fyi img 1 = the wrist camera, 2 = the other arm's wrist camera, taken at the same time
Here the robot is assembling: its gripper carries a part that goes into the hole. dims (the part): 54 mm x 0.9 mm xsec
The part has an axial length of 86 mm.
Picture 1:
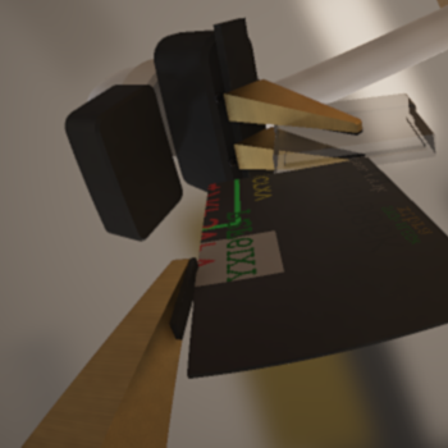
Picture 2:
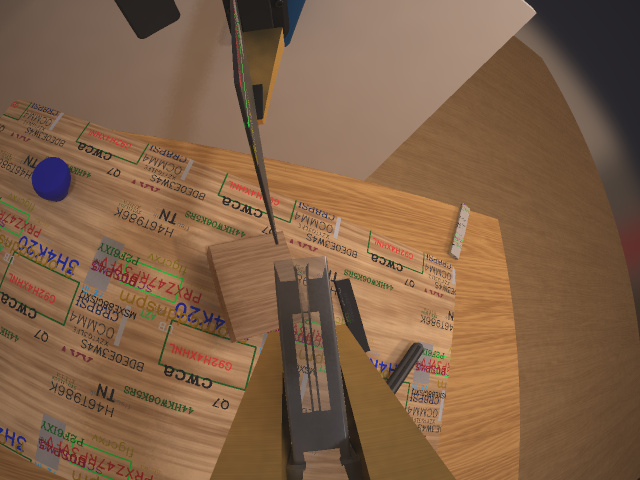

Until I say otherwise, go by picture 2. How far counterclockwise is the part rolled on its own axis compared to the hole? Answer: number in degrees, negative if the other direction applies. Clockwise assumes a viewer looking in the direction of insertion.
-1
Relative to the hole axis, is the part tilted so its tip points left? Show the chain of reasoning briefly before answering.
Tip at [261, 185]
50 mm back along its center line: [245, 71]
If it were straight, that would be at [259, 48]
The difference has a component of 15.7 px left
At about 3.17 px/mm, that's 15.7 / 3.17 = 5.0 mm
Its rear end leans asin(5.0 / 50) = 6° that way, so its tip points right
Final answer: No
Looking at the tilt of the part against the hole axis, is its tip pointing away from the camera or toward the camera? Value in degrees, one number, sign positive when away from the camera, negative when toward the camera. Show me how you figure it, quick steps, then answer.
Tip at [261, 185]
50 mm back along its center line: [245, 71]
If it were straight, that would be at [259, 48]
The difference has a component of 19.7 px away from the camera
At about 2.4 px/mm, that's 19.7 / 2.4 = 8.2 mm
Its rear end leans asin(8.2 / 50) = 9° that way, so its tip points toward the camera
Final answer: -9
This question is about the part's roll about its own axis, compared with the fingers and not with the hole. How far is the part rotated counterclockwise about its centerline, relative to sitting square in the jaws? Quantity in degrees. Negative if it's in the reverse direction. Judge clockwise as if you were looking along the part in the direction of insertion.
1
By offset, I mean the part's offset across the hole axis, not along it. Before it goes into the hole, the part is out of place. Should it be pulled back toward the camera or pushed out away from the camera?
Pushed out
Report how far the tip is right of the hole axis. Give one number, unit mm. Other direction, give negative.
-8.1
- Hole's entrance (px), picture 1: [356, 156]
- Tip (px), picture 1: [289, 171]
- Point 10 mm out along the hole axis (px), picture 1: [359, 167]
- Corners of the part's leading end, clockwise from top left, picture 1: [212, 183], [363, 157], [364, 160], [213, 186]
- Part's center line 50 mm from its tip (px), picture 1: [316, 242]
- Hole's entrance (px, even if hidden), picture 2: [303, 294]
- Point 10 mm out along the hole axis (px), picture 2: [300, 259]
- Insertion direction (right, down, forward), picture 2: [0.11, 0.93, -0.36]
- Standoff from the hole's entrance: 20.1 mm
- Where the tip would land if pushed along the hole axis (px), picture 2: [266, 273]
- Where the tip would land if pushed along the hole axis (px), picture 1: [290, 148]
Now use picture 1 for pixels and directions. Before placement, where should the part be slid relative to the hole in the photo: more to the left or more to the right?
It should be slid more to the right.
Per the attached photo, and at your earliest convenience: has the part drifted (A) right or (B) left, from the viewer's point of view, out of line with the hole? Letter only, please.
B
